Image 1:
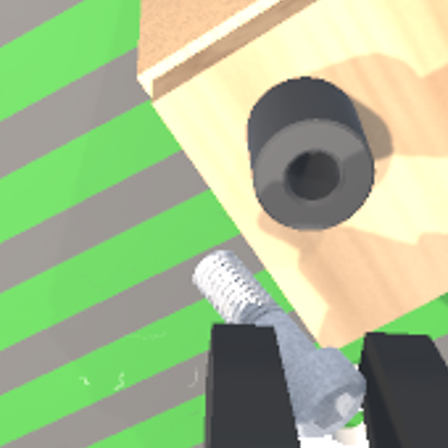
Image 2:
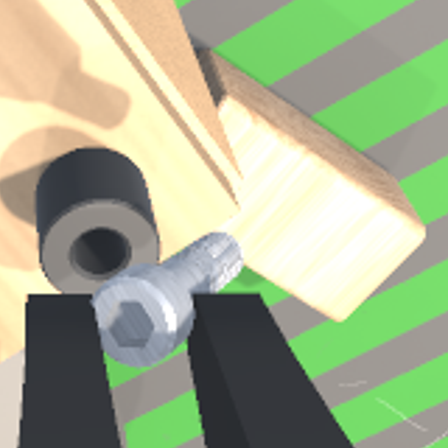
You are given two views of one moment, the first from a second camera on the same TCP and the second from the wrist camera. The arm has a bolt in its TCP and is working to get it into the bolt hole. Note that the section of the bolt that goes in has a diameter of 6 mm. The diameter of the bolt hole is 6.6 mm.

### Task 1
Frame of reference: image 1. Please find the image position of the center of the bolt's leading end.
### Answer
(213, 268)
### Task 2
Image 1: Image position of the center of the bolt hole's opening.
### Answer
(314, 178)
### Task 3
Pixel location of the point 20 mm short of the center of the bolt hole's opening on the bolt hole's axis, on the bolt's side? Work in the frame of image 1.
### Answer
(334, 257)
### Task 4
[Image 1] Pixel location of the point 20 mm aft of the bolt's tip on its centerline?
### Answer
(311, 383)
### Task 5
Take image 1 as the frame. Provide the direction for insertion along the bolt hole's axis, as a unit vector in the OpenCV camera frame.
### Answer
[-0.03, -0.55, 0.83]
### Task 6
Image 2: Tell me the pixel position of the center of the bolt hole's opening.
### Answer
(100, 254)
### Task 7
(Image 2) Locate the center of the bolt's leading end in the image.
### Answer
(219, 255)
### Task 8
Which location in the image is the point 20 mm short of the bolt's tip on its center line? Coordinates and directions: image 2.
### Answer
(148, 310)
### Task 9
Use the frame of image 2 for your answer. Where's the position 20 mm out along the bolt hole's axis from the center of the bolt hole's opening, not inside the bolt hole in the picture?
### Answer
(115, 348)
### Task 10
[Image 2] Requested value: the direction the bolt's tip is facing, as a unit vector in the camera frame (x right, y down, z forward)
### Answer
[0.49, -0.31, 0.82]
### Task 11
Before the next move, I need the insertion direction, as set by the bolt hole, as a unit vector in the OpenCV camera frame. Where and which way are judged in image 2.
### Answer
[-0.03, -0.55, 0.83]
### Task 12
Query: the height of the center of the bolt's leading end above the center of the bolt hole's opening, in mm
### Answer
12 mm
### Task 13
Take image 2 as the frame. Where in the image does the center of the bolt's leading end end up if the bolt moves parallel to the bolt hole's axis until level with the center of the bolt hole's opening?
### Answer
(203, 204)
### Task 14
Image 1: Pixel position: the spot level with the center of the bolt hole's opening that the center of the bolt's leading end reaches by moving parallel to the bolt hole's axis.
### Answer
(210, 221)
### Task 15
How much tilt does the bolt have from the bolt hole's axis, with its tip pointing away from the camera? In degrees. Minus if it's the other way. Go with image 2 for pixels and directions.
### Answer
21
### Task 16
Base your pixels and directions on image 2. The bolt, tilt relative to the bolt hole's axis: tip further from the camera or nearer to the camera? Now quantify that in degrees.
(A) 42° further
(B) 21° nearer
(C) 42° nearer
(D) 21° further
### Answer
D
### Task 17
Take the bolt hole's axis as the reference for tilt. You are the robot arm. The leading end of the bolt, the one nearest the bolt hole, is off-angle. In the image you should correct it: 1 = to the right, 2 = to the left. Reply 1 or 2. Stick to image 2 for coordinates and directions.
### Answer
2
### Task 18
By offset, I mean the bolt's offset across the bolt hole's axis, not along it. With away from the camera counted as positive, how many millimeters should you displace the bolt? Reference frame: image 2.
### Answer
3 mm
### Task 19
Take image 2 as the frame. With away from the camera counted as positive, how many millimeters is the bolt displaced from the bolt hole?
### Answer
-3 mm
